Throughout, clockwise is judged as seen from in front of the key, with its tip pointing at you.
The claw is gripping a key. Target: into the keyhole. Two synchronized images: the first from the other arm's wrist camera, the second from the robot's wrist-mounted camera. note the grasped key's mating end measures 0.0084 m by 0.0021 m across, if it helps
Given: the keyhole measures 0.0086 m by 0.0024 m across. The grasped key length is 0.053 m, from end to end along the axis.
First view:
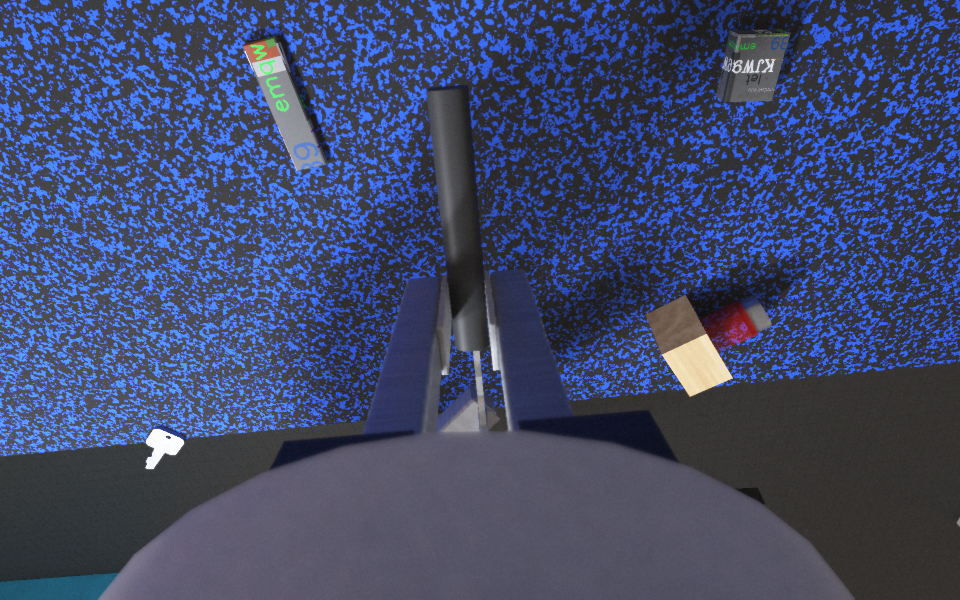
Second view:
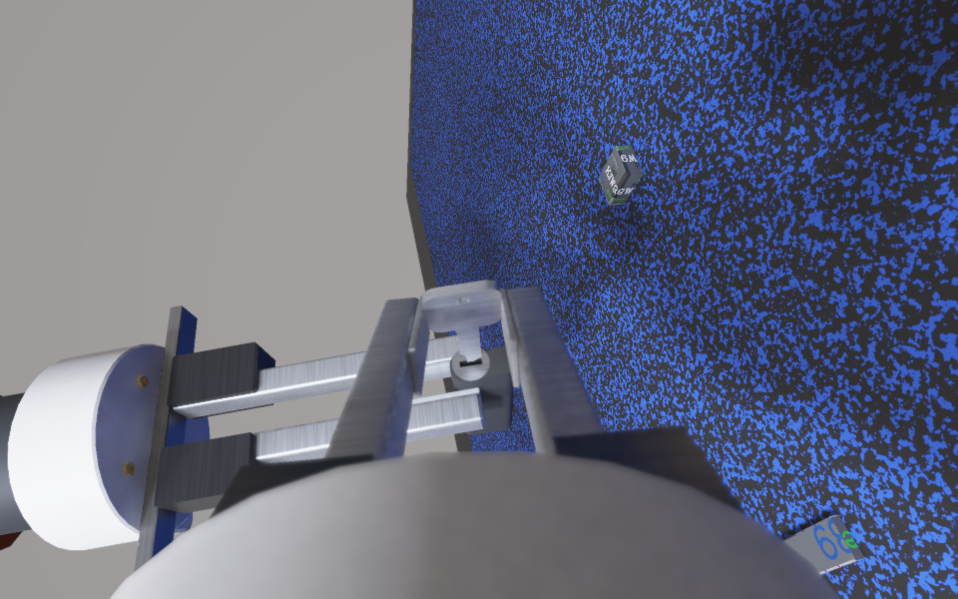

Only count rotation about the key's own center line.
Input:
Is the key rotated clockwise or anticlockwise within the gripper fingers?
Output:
Clockwise
